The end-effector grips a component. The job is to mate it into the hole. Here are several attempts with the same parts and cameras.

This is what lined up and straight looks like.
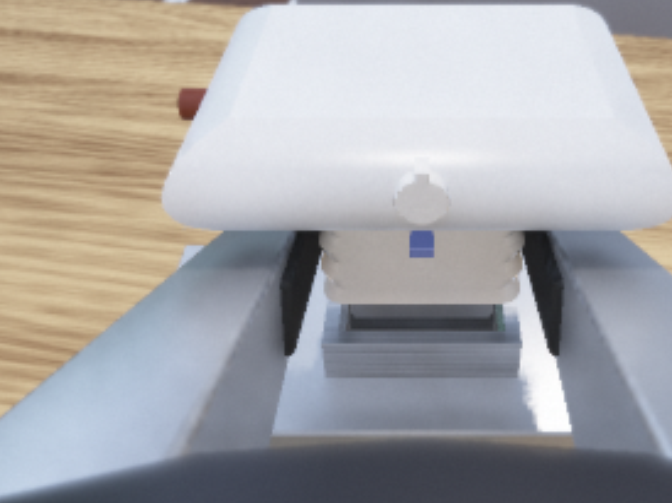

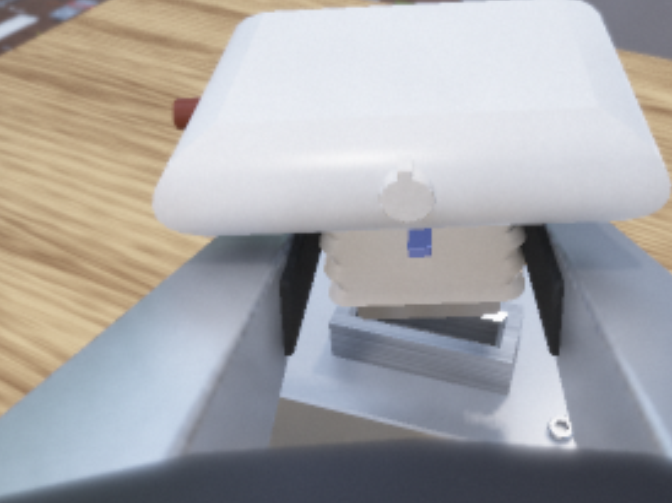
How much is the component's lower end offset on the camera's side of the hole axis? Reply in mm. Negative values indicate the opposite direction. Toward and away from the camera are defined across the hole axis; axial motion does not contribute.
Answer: +4.0

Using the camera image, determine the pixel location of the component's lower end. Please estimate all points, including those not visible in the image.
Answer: [429, 309]

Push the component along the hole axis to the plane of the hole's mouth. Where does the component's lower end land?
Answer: [428, 333]

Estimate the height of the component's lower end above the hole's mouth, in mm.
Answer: 5.6 mm

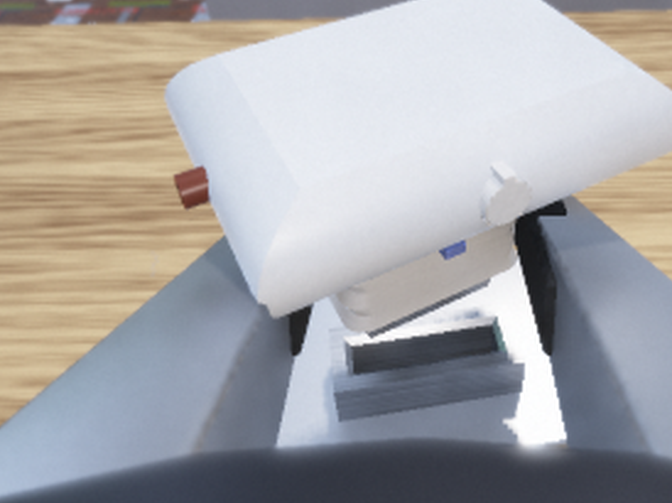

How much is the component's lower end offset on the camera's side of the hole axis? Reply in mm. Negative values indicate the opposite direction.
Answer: -2.2

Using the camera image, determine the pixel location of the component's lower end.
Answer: [426, 304]

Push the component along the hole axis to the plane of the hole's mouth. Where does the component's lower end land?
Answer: [427, 333]

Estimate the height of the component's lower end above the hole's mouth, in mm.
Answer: 7.1 mm

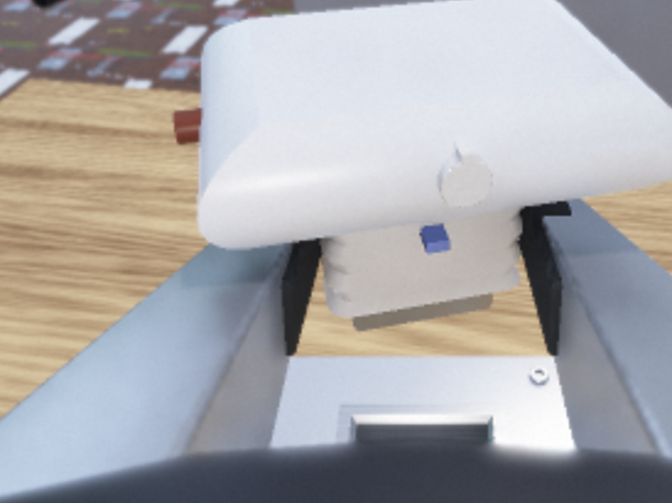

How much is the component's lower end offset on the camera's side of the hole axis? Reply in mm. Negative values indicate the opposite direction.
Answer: +0.2

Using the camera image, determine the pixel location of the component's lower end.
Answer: [421, 312]

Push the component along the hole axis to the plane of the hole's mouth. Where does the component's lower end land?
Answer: [421, 433]

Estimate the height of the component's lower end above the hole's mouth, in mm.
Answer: 29.0 mm

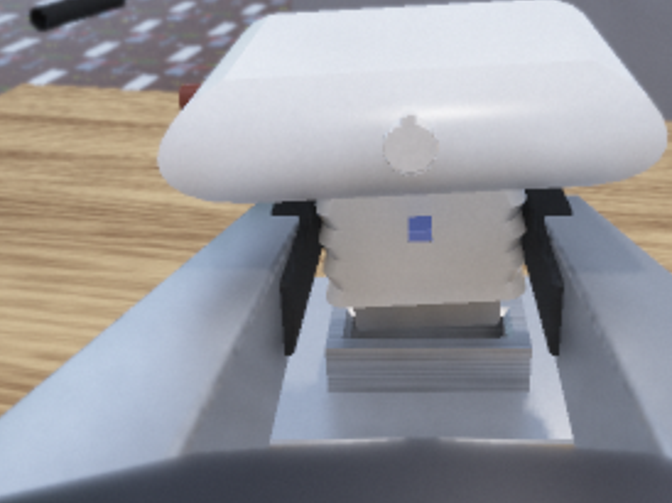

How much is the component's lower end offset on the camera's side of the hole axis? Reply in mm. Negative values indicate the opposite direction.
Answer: +0.5

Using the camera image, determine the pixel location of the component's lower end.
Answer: [428, 320]

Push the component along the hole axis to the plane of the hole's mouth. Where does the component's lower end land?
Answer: [428, 324]

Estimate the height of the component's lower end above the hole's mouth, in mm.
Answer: 0.7 mm

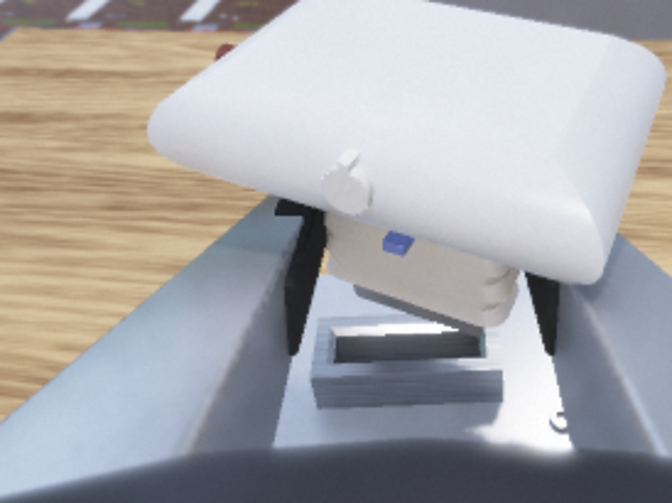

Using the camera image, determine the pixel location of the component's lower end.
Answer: [421, 308]

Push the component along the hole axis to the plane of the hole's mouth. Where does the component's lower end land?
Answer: [424, 341]

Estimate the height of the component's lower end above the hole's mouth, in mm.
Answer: 7.5 mm

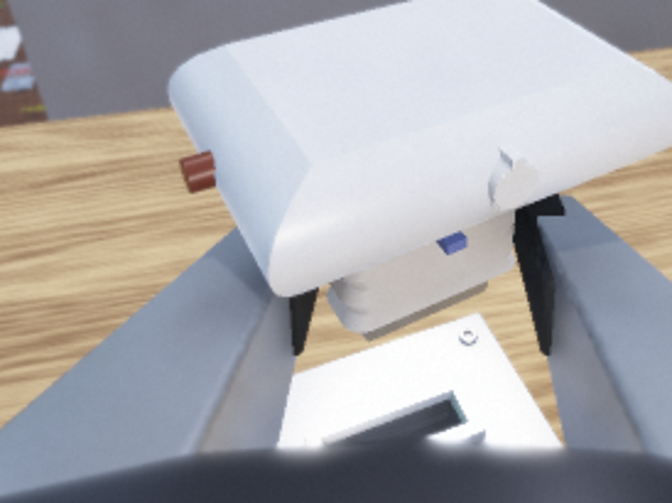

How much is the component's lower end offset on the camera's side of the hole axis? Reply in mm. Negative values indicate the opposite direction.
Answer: -2.3

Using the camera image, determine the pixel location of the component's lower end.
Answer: [423, 308]

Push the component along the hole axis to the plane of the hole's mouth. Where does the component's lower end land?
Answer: [421, 417]

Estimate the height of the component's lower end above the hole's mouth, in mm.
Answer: 28.5 mm

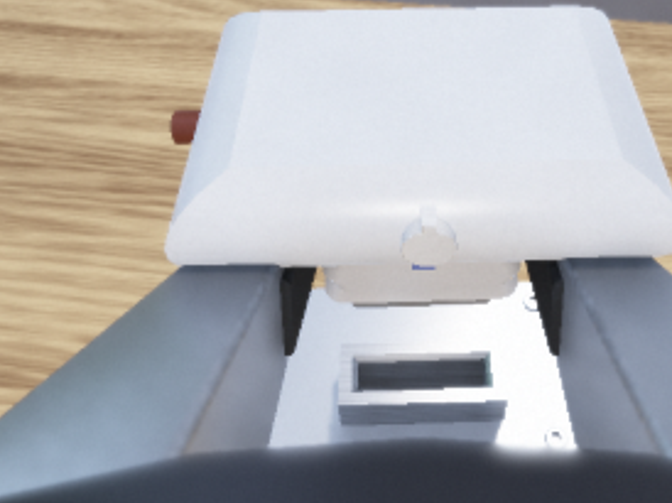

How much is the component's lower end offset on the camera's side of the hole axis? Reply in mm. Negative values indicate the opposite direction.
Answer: +0.5

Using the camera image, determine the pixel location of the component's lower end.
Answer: [421, 297]

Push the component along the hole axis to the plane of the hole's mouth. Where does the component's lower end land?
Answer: [420, 373]

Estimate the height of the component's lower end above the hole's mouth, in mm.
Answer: 23.9 mm
